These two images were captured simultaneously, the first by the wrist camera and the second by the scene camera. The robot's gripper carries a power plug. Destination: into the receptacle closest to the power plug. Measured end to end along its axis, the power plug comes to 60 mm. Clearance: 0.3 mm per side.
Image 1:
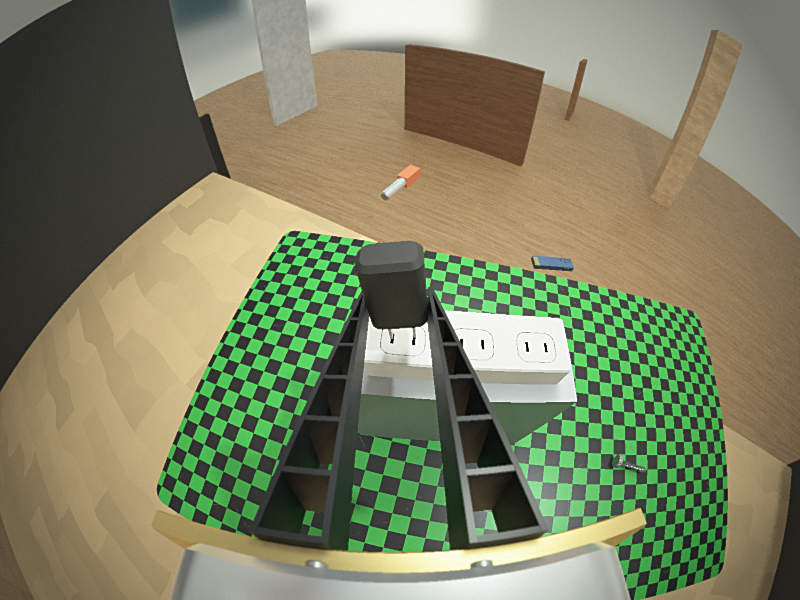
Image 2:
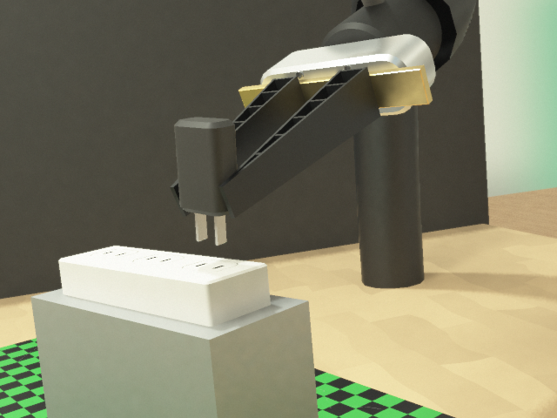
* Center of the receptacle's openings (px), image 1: (403, 339)
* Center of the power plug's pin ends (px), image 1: (403, 333)
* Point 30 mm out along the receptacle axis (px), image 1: (403, 310)
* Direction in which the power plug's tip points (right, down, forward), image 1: [0.11, 0.63, 0.77]
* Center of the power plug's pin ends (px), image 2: (211, 241)
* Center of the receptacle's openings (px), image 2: (209, 265)
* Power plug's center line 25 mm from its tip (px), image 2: (208, 192)
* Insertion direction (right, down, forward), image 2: [0.09, 0.99, 0.13]
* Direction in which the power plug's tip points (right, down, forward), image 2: [0.04, 0.97, 0.25]
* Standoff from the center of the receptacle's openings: 11 mm
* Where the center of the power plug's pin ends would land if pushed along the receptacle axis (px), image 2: (213, 264)
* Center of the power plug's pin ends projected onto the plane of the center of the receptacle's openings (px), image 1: (402, 343)
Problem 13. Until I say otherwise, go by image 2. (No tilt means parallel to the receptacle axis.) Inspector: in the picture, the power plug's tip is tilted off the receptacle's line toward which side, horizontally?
Left
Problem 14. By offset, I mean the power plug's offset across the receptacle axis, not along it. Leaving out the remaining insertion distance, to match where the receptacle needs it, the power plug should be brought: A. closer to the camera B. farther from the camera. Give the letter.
A
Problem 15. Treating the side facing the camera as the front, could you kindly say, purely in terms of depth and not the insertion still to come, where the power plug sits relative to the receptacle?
Behind it
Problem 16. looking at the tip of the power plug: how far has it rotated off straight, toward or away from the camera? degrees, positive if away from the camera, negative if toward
+7°
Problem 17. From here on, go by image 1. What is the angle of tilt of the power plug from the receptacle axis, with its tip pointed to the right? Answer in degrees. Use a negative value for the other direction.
6
